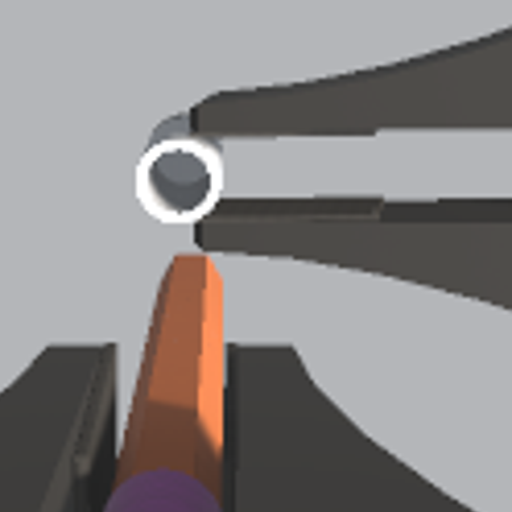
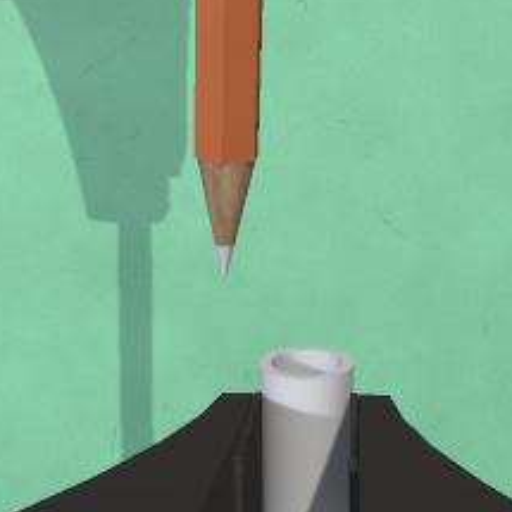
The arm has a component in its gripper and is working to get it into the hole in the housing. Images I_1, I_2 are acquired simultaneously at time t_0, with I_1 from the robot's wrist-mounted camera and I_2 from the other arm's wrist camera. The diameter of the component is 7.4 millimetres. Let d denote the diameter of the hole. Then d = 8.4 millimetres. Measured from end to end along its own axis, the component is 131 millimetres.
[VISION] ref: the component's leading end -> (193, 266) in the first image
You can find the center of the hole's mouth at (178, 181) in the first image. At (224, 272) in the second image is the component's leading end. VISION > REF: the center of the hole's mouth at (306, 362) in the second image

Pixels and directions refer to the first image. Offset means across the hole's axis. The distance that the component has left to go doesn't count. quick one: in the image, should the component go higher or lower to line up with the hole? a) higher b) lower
a

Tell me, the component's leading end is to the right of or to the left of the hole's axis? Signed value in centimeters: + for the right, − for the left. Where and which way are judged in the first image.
0.22

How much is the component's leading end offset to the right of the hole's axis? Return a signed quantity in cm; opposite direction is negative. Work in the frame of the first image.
0.22

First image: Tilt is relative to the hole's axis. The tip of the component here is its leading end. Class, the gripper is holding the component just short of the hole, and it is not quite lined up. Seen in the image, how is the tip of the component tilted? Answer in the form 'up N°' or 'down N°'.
down 3°

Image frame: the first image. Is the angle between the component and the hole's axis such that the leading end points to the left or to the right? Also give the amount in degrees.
0 degrees
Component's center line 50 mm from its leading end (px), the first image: (185, 335)
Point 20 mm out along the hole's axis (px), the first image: (173, 204)
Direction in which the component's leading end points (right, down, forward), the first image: [0.01, -0.10, 1.00]
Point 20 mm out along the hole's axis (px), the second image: (306, 192)
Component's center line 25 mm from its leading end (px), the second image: (228, 40)
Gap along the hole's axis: 1.13 cm
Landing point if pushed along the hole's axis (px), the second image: (226, 367)
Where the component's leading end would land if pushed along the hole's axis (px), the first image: (195, 250)

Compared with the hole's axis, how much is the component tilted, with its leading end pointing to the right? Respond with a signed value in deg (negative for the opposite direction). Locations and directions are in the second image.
-3

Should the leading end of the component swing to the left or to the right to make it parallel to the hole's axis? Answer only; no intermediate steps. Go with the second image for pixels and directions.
Right
